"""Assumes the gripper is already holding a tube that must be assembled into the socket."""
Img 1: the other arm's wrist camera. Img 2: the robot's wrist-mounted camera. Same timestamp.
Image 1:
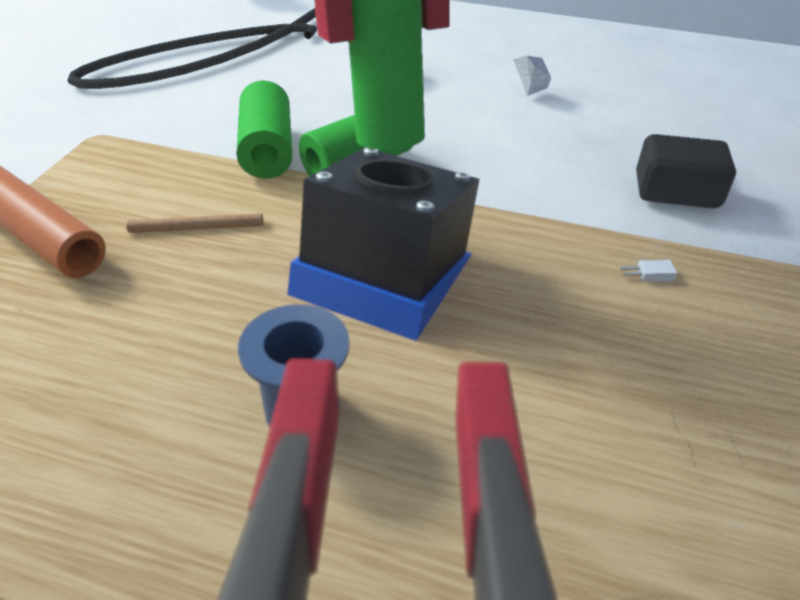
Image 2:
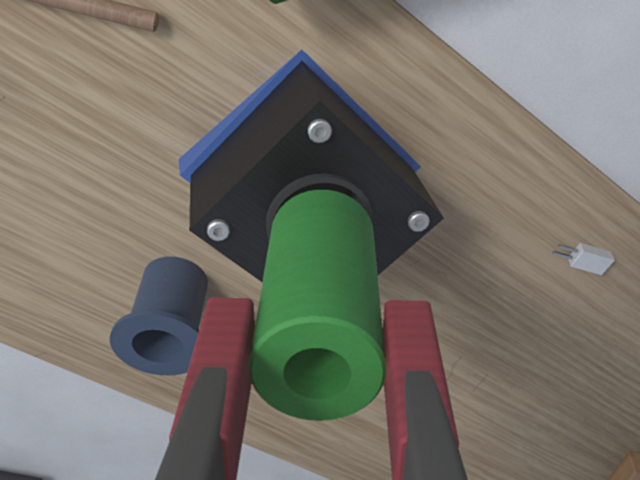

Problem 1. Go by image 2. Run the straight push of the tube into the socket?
Not yet. Tilt the tube's tail end 10° to the right and 4° further from the camera, pivoting on its leading end. Move the tube 4.8 mm further from the camera. Then push it straight in.
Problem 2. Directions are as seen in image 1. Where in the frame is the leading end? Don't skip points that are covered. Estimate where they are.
(390, 137)
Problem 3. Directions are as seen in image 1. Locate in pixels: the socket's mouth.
(394, 173)
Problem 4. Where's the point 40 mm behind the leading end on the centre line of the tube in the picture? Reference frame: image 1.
(384, 25)
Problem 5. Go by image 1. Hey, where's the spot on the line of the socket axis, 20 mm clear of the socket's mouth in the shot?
(401, 121)
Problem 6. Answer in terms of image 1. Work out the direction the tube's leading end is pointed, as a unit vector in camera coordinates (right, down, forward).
[0.05, 0.84, 0.54]
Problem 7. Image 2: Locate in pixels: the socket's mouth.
(320, 225)
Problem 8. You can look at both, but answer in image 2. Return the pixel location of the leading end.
(322, 235)
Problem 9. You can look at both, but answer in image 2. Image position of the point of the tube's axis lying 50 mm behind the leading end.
(317, 370)
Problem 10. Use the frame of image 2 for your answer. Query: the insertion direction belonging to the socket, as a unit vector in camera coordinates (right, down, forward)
[-0.16, -0.53, 0.84]
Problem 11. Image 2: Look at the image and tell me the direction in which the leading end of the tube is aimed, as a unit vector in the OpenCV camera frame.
[0.02, -0.51, 0.86]
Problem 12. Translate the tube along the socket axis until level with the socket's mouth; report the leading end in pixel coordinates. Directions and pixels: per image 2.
(315, 211)
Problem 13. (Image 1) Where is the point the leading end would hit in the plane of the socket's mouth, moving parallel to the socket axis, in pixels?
(387, 168)
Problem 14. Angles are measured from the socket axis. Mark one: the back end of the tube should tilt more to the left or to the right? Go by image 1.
right
